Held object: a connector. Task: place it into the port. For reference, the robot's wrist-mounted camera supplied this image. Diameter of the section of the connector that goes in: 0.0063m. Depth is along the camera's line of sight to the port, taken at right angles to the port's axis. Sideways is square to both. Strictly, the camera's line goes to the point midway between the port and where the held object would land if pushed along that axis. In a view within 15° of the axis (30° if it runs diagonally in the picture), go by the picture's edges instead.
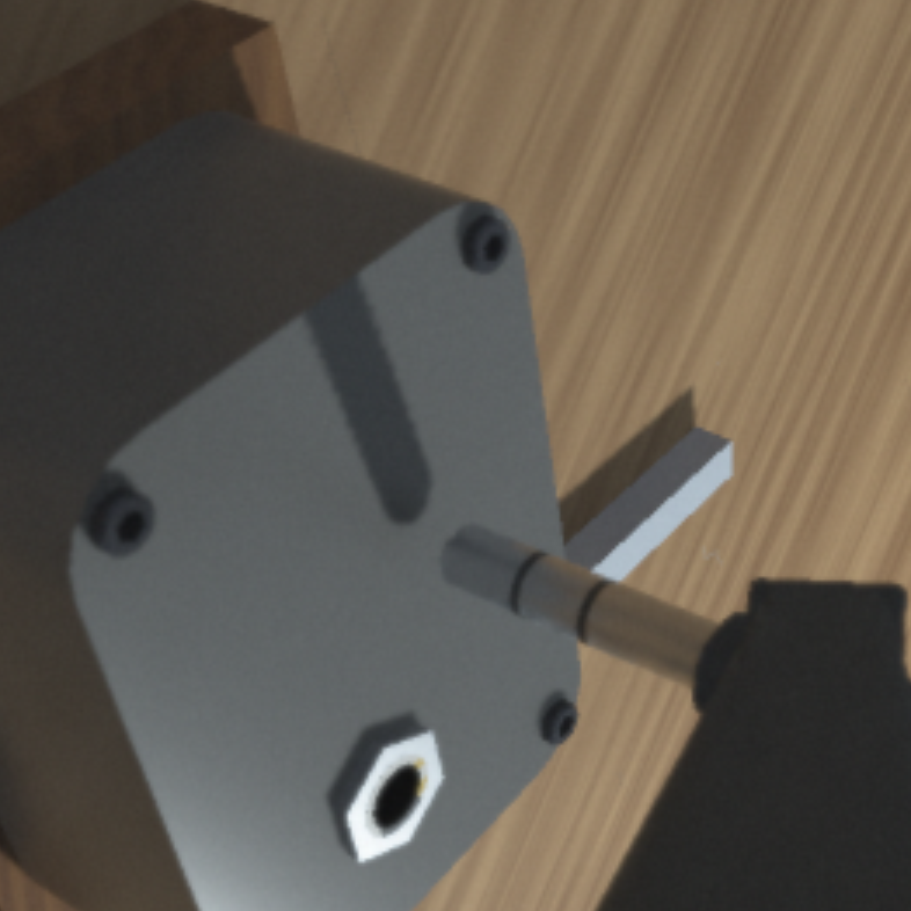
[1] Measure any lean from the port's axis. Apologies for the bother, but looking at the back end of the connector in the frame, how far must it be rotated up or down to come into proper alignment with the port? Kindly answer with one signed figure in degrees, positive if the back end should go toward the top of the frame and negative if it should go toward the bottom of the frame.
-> -2°

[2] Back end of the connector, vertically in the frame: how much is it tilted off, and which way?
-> 2°, up

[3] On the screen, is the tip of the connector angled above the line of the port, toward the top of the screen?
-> No

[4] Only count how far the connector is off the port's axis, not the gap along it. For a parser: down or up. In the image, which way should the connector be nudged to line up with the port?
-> down

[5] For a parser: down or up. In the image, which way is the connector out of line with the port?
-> up

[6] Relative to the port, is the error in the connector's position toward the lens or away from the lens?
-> Toward the lens

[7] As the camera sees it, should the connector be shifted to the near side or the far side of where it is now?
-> the far side
